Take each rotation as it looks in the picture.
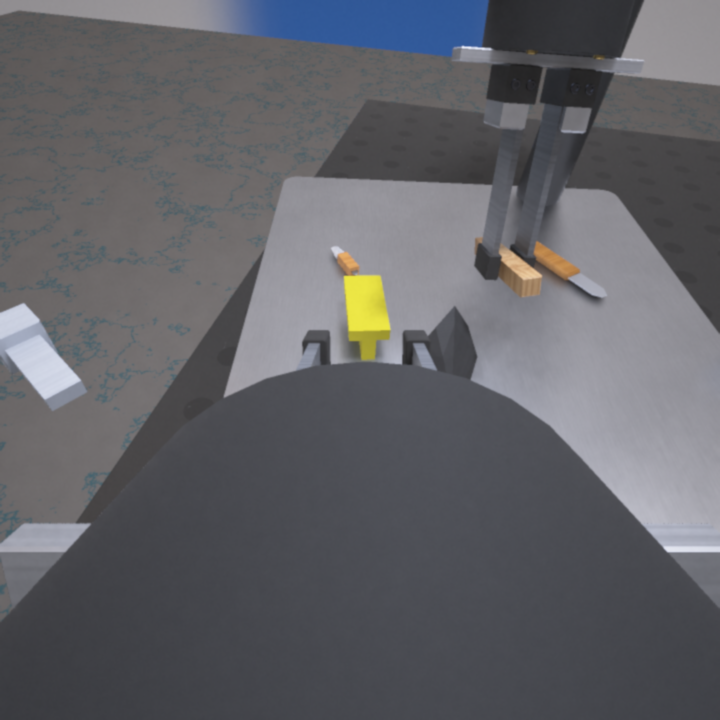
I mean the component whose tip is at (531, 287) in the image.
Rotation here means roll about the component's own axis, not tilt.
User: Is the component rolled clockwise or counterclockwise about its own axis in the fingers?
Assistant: Counterclockwise
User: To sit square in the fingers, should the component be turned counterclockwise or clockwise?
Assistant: Clockwise
